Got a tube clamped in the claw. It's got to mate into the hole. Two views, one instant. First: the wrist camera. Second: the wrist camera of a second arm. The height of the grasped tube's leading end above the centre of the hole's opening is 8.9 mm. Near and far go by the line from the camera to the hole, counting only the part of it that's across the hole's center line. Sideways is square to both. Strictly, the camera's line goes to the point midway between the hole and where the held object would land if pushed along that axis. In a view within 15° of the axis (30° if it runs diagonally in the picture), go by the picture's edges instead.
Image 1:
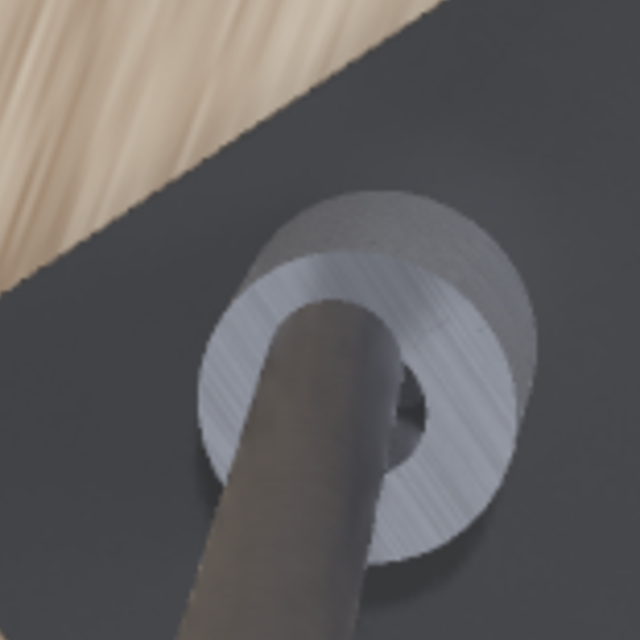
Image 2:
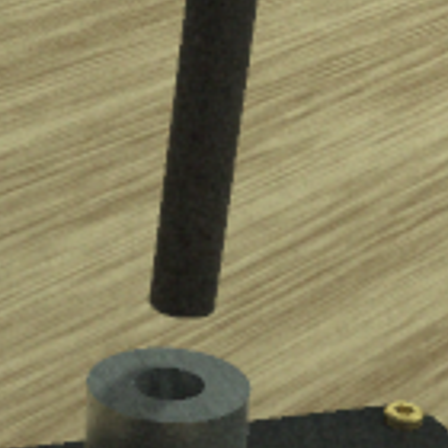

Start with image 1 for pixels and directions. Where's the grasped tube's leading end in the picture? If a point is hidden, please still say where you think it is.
(334,367)
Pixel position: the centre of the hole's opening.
(357,410)
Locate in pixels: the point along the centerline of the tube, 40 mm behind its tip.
(282,572)
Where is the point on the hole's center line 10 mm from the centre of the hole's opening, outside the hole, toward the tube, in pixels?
(337,455)
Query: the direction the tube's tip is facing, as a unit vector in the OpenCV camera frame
[-0.02, -0.44, 0.90]
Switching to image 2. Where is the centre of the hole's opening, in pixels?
(169,383)
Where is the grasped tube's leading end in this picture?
(182,304)
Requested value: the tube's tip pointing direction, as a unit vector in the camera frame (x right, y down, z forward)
[-0.13, 0.89, 0.44]
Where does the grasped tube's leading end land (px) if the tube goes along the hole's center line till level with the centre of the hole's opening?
(178,365)
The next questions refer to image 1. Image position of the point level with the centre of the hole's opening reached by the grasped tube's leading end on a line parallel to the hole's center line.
(352,329)
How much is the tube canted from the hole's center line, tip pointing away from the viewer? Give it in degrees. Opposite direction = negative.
2
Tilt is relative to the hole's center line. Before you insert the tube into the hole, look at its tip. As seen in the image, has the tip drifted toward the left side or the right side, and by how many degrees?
The left side, 3 degrees
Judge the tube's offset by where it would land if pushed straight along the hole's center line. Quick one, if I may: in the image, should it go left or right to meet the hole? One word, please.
right
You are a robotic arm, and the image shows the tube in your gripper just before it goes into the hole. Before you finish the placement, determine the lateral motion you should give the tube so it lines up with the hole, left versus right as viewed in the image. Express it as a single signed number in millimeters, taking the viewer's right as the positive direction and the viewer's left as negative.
+2.4 mm
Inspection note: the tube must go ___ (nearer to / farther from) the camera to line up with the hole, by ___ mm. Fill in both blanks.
Farther from, 4.8 mm
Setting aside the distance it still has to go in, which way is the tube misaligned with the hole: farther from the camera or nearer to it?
Nearer
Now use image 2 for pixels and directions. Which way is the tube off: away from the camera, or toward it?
away
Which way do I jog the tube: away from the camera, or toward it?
toward
